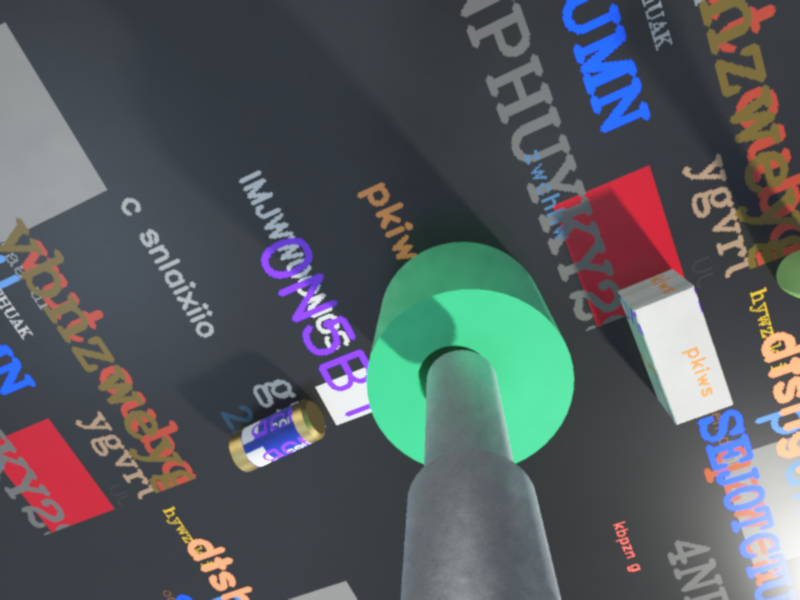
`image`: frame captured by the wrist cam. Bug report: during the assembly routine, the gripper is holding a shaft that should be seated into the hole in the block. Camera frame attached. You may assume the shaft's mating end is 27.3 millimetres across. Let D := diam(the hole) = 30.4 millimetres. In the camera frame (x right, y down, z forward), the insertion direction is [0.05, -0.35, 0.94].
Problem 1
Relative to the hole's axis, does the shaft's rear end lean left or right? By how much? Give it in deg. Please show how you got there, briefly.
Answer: Tip at (461, 381)
50 mm back along its center line: (467, 456)
If it were straight, that would be at (468, 456)
The difference has a component of 1.3 px left
At about 3.2 px/mm, that's 1.3 / 3.2 = 0.4 mm
Its rear end leans asin(0.4 / 50) = 0° that way
So: 0°
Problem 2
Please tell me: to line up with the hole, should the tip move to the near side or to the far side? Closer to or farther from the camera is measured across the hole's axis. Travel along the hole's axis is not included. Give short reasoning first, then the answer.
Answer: Tip at (461, 381), hole at (454, 379)
Gap along the axis ≈ 10.1 mm
Pushed straight in, it lands at (460, 370)
Its miss has a component of 8.5 px to the near side
Scale that way ≈ 2.19 px/mm
Offset = 8.5 / 2.19 = 3.9 mm
So: far side
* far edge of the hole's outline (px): (457, 411)
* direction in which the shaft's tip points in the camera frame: [0.05, -0.35, 0.94]
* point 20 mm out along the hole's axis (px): (456, 403)
